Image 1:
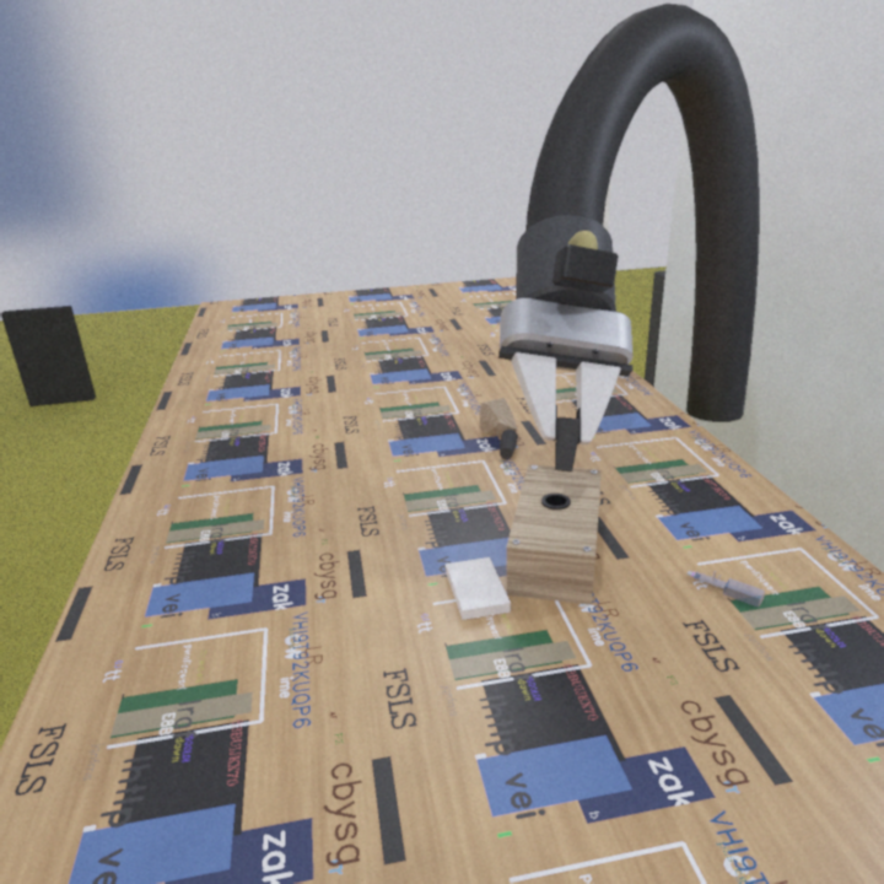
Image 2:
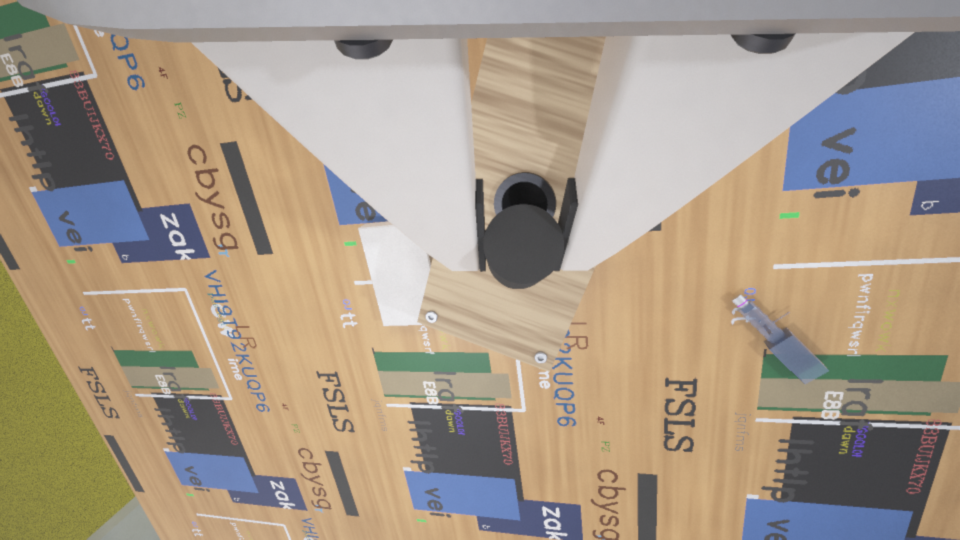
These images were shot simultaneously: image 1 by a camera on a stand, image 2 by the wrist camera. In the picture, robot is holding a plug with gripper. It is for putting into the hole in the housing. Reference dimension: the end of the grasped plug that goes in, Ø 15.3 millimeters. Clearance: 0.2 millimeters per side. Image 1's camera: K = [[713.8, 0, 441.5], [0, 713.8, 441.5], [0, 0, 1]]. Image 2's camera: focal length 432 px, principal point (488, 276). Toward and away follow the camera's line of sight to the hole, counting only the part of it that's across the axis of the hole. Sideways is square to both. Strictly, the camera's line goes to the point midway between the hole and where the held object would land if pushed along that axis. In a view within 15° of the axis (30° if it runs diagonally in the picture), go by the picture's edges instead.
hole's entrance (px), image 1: (556, 500)
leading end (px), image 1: (563, 470)
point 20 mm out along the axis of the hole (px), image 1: (556, 476)
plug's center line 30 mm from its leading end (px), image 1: (568, 427)
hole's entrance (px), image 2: (524, 204)
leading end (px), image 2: (515, 267)
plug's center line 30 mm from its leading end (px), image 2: (521, 249)
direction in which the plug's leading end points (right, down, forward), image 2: [0.02, 0.11, 0.99]
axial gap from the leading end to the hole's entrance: 29.9 mm
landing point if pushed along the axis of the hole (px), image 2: (529, 236)
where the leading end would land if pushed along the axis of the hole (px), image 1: (561, 508)
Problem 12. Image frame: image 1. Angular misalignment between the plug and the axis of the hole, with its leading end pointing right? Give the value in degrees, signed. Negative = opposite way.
-4
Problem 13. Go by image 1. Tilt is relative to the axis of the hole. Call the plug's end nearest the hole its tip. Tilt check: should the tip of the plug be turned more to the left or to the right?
right
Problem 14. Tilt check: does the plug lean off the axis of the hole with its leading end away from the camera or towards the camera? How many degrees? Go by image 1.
towards, 31°
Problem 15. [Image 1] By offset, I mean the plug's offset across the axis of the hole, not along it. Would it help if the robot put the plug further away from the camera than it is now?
Yes
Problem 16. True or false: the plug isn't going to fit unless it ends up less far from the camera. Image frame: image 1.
False
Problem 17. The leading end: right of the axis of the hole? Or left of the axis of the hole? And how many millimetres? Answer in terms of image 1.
right, 4.4 mm
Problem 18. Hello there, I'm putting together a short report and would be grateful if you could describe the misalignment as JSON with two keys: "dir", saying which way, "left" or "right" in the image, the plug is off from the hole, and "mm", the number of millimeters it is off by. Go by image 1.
{"dir": "right", "mm": 4.4}
